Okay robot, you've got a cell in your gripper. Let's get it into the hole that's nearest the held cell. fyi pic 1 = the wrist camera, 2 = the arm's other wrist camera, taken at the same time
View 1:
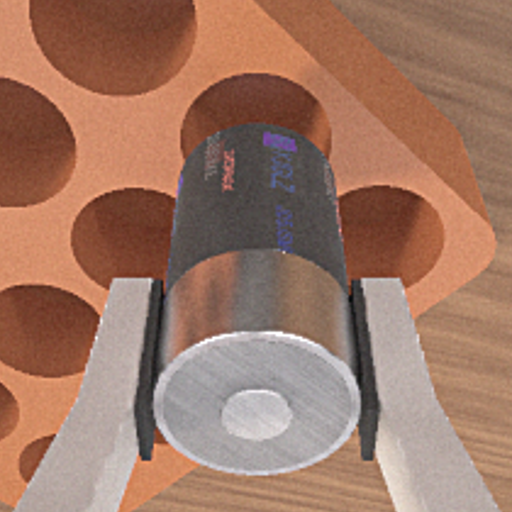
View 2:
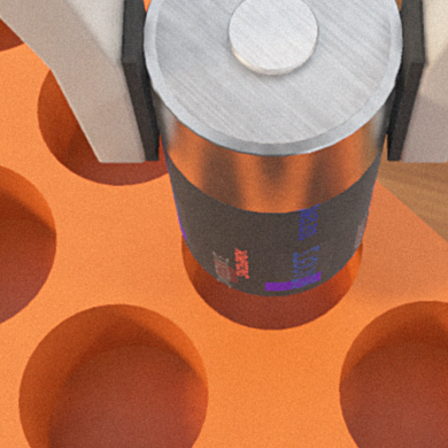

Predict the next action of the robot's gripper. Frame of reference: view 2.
It's lined up and straight, so slide it straight in.
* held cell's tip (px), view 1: x=256, y=192
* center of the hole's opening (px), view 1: x=256, y=142
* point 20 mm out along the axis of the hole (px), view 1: x=255, y=192
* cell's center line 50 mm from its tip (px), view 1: x=256, y=361
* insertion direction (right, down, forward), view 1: [0.00, -0.65, 0.76]
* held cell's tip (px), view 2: x=272, y=205
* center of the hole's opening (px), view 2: x=272, y=242
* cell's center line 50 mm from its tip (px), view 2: x=273, y=74
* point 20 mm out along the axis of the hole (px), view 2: x=272, y=204
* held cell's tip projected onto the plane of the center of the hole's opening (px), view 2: x=272, y=243
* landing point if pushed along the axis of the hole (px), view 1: x=256, y=143
